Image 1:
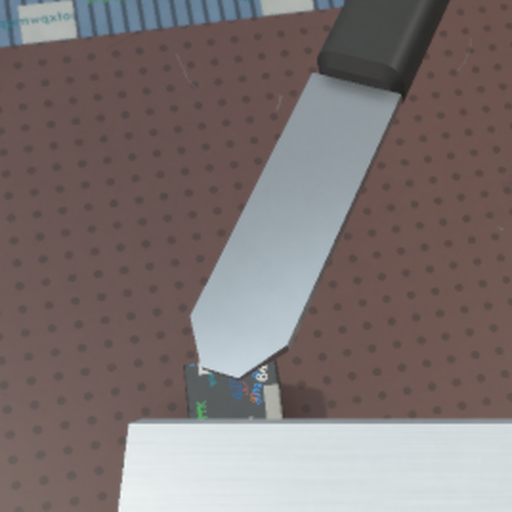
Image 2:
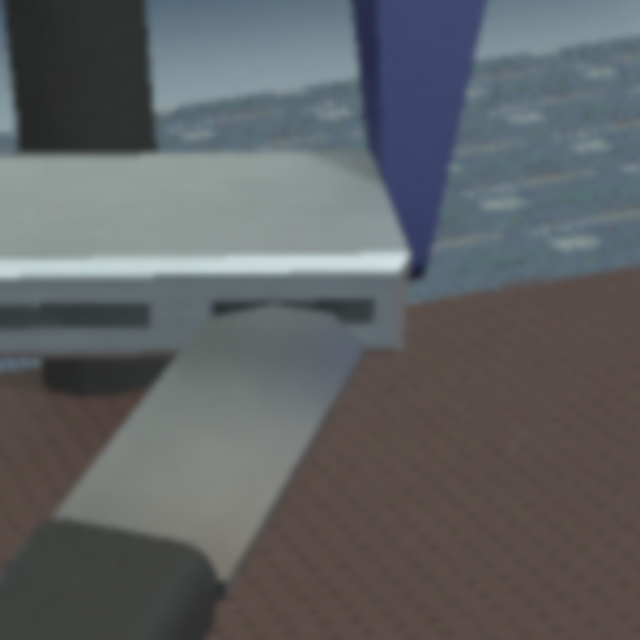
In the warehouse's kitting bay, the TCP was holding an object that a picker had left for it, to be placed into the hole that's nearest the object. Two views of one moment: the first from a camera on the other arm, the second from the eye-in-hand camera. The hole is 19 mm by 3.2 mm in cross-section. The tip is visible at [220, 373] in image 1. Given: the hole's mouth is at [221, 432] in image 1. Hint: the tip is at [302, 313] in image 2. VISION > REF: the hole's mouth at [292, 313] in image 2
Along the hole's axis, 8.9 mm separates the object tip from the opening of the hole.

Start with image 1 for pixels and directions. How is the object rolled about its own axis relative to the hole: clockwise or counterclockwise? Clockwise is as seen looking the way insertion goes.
Clockwise
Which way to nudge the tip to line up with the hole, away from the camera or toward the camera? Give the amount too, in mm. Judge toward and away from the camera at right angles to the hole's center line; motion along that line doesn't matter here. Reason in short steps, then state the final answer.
Image 1: tip at [220, 373], hole at [221, 432]
Image 2: tip at [302, 313], hole at [292, 313]
Let g be the gap along the axis, d the offset away from image 1's camera, and s the offset to the right in image 1
s ≈ -0.9 mm
In image 1 it looks 9.5 mm out along the axis: 0.92 g - 0.4 d = 9.5
In image 2 it looks 0.3 mm out along the axis: 0.39 g + 0.92 d - 0.02 s = 0.3
Solving: g = 8.8 mm, d = -3.4 mm
Final answer: Away, 3.4 mm
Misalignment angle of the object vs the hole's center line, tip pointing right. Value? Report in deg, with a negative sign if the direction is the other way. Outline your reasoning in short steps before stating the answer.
Tip at [220, 373]
50 mm back along its center line: [331, 141]
If it were straight, that would be at [242, 129]
The difference has a component of 89.3 px right
At about 5.58 px/mm, that's 89.3 / 5.58 = 16.0 mm
Its tail end leans asin(16.0 / 50) = 19° that way, so its tip points left
Final answer: -19
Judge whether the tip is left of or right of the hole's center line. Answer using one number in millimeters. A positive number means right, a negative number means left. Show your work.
Tip at [220, 373], hole at [221, 432]
Gap along the axis ≈ 8.9 mm
Pushed straight in, it lands at [216, 423]
Its miss has a component of 5.8 px left
Scale that way ≈ 6.28 px/mm
Offset = 5.8 / 6.28 = 0.9 mm
Final answer: -0.9
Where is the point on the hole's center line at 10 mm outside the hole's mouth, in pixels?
[225, 377]
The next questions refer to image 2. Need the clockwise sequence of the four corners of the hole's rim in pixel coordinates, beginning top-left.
[210, 301], [376, 298], [374, 324], [209, 327]
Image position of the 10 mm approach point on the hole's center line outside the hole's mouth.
[301, 347]
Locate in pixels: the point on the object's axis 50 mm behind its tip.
[171, 507]
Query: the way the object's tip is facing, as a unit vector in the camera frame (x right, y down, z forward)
[0.35, -0.49, 0.80]
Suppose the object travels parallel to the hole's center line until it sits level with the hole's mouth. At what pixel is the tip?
[294, 284]
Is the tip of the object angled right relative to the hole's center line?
Yes
